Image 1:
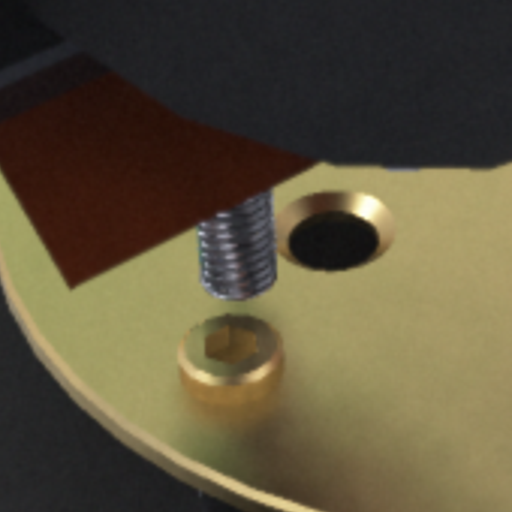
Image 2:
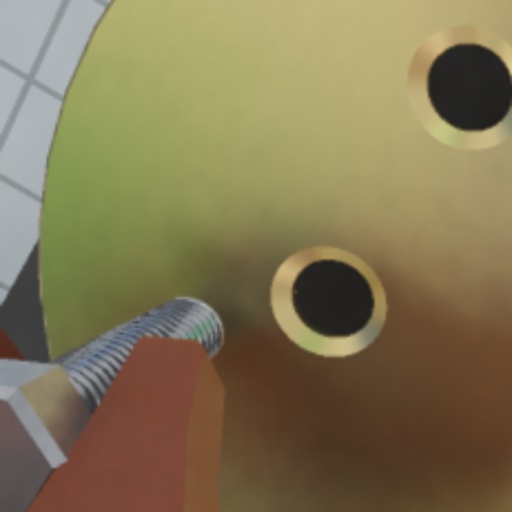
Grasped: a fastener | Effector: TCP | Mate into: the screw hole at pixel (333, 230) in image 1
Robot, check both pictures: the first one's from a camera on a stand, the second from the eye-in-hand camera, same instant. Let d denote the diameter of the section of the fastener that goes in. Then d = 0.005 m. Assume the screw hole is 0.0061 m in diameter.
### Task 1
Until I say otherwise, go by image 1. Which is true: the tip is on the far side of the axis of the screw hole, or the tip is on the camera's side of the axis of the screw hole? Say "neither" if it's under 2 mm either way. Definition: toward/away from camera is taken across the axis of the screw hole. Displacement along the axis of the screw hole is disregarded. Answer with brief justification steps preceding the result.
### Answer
Image 1: tip at [239, 277], screw hole at [333, 230]
Image 2: tip at [190, 329], screw hole at [328, 302]
Let g be the gap along the axis, d the offset away from image 1's camera, and s the offset to the right in image 1
s ≈ -6.2 mm
In image 1 it looks -2.7 mm out along the axis: 0.77 g + 0.64 d + 0.01 s = -2.7
In image 2 it looks 8.3 mm out along the axis: 0.42 g - 0.89 d - 0.2 s = 8.3
Solving: g = 2.3 mm, d = -6.9 mm
Answer: Camera's side
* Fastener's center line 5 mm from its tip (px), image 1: [235, 216]
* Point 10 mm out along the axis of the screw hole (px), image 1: [329, 109]
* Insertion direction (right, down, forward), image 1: [-0.02, 0.85, 0.52]
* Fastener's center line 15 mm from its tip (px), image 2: [64, 404]
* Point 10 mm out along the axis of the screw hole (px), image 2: [275, 344]
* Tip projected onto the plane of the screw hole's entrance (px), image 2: [205, 320]
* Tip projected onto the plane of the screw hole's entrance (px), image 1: [241, 305]
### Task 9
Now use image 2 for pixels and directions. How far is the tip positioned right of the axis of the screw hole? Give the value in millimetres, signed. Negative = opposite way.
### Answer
-9.1
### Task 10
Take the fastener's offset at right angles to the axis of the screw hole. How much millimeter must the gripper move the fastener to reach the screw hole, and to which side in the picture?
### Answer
9.1 mm to the right
